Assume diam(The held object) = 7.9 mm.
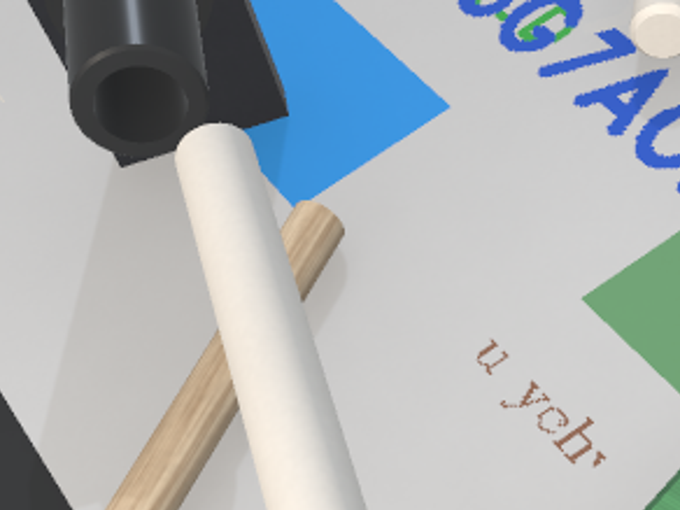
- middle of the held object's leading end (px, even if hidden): (213, 150)
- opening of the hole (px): (140, 105)
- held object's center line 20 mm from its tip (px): (254, 294)
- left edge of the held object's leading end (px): (181, 155)
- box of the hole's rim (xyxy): [92, 66, 187, 142]
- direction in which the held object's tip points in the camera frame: [-0.26, -0.82, 0.51]
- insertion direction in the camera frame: [-0.17, -0.85, 0.50]
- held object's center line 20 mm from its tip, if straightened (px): (234, 301)
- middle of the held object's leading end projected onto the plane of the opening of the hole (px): (204, 89)
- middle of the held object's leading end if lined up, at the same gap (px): (146, 167)
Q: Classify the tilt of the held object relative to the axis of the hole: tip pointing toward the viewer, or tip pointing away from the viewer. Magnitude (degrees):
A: 1.6° away
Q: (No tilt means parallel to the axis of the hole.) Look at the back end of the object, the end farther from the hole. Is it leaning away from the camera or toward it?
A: Toward it
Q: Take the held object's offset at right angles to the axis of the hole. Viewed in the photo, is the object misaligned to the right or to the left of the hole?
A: Right
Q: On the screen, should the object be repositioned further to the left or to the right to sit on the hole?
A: It should be repositioned further to the left.
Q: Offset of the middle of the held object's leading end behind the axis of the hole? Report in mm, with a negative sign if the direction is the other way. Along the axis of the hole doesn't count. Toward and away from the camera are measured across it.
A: -1
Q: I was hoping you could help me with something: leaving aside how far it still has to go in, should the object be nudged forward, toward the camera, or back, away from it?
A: back
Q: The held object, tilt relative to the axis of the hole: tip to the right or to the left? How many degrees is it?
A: 5.5° left
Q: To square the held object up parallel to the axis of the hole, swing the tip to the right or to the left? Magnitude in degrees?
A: 5.5° right
